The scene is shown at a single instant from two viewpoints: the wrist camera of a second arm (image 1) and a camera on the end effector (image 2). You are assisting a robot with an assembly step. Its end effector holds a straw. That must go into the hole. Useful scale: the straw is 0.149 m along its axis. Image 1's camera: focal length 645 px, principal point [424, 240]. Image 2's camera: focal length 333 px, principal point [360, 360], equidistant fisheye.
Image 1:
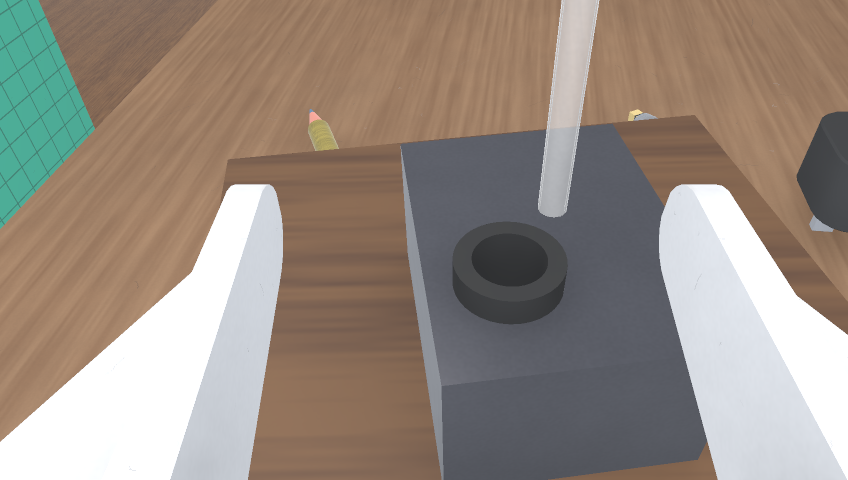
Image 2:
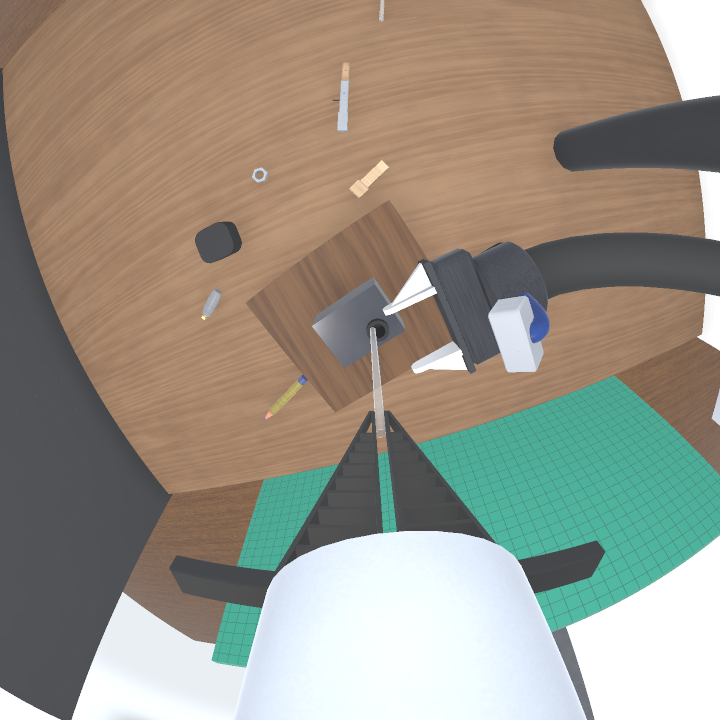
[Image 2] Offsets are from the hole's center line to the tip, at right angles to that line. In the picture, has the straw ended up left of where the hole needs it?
Yes
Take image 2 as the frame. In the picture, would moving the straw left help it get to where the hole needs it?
No
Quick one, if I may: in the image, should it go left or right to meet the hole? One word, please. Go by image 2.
right
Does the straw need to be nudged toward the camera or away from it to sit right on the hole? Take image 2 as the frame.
Away from it
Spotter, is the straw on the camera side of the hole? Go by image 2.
Yes
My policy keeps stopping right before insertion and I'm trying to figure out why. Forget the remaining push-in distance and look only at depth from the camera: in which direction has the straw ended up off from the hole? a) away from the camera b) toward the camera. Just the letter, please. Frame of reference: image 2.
b
